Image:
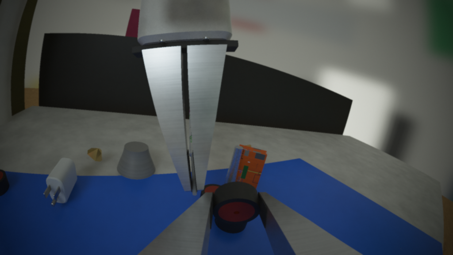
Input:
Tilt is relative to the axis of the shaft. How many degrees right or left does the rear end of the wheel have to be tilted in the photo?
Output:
9° right.
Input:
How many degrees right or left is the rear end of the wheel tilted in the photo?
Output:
9° left.
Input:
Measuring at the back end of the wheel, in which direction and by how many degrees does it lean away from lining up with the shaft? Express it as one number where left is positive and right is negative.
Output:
+9°
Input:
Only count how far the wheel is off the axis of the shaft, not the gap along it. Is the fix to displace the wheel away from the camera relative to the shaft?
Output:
No
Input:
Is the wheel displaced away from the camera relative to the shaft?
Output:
Yes
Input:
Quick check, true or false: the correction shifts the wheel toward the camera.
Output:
True
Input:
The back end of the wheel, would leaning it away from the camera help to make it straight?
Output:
Yes
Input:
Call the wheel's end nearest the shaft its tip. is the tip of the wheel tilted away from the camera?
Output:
yes
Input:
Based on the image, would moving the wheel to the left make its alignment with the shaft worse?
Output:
No
